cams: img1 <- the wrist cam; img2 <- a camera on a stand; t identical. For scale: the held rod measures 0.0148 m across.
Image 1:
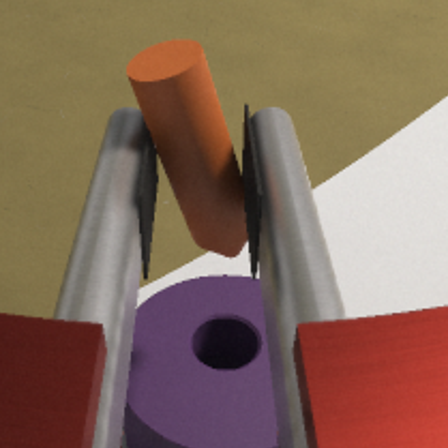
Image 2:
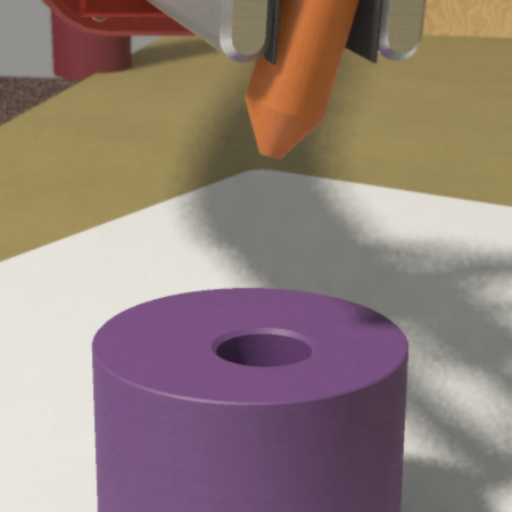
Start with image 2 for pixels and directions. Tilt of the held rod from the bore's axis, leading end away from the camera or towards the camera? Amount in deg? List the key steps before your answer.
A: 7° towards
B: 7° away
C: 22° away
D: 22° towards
If it were straight, the held rod would be seen about 77° from end-on
It's seen about 84° from end-on
Its tail end leans 84 - 77 = 7° away from the camera, so its leading end points towards the camera
So: A
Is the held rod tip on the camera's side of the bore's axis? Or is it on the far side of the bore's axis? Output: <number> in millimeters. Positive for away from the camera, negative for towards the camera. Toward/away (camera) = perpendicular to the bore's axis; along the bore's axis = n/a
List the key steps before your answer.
Image 2: leading end at [270, 155], bore at [264, 346]
Image 1: leading end at [232, 251], bore at [225, 341]
Let g be the gap along the axis, d the offset away from image 2's camera, and s the offset to the right in image 2
s ≈ 0.7 mm
In image 2 it looks 34.9 mm out along the axis: 0.93 g + 0.37 d = 34.9
In image 1 it looks 21.8 mm out along the axis: 0.55 g - 0.81 d + 0.2 s = 21.8
Solving: g = 37.9 mm, d = -1.0 mm
So: -1.0
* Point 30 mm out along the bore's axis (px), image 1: [232, 275]
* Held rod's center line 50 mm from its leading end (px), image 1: [170, 77]
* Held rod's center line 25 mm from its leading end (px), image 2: [309, 22]
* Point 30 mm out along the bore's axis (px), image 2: [265, 196]
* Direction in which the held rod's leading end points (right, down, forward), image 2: [-0.28, 0.94, 0.19]
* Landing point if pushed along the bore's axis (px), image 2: [267, 348]
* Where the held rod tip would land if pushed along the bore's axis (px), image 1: [223, 338]
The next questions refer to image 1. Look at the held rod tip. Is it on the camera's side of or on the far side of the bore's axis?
Far side
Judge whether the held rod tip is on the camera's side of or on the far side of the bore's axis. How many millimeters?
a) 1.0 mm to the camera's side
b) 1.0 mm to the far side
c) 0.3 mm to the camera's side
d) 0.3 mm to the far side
b
